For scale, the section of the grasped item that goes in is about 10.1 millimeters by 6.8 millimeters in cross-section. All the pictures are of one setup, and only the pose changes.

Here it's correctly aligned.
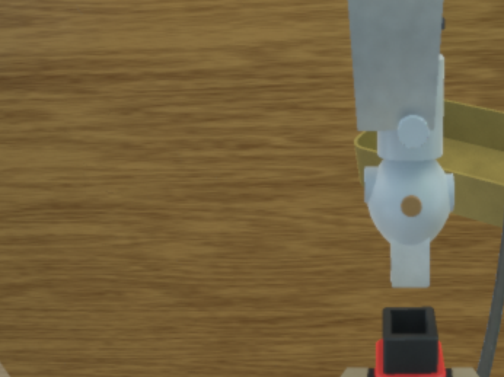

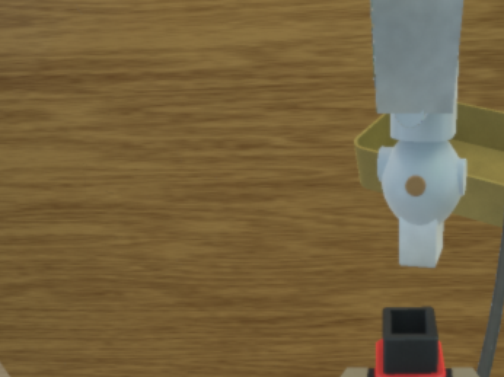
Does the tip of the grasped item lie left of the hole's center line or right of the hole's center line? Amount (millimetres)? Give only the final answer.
2 mm right

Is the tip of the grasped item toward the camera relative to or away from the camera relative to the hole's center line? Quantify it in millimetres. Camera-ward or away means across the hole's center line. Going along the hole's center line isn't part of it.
5 mm away

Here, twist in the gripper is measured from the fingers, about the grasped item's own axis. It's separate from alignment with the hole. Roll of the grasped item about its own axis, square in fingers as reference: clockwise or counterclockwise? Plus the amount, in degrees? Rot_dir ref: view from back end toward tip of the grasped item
13° clockwise

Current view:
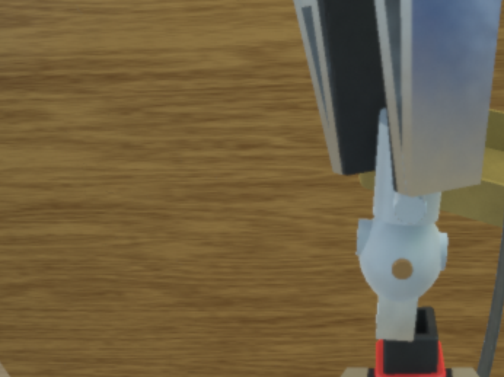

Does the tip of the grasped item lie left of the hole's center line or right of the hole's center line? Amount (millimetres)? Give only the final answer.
3 mm left

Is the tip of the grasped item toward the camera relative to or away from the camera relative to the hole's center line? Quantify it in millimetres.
4 mm toward

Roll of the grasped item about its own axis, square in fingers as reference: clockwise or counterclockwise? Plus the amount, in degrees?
27° clockwise
